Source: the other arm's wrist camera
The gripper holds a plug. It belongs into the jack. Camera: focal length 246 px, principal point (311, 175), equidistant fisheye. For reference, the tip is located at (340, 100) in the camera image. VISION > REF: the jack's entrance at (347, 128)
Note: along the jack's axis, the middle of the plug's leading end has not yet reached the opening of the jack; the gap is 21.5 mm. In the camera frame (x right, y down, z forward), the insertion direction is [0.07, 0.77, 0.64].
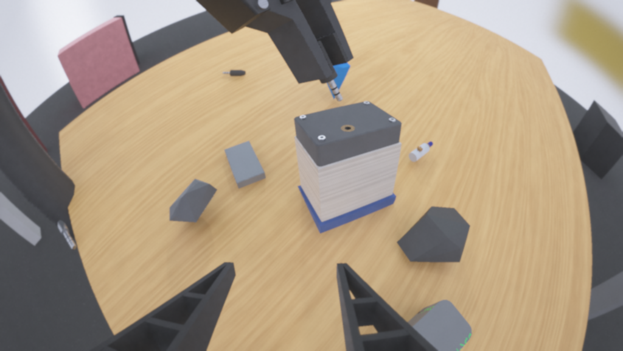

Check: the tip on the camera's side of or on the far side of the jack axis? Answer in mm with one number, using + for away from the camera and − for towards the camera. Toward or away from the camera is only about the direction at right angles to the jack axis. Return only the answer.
-6.5
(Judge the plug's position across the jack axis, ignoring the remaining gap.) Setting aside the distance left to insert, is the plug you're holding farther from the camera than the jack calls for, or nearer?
Nearer
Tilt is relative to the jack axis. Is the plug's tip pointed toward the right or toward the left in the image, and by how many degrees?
Toward the right, 24°
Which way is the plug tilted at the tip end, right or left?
Right
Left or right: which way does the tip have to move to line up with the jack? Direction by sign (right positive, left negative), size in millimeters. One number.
4.3
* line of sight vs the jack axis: 61°
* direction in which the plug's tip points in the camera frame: [0.47, 0.68, 0.56]
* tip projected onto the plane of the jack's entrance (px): (340, 133)
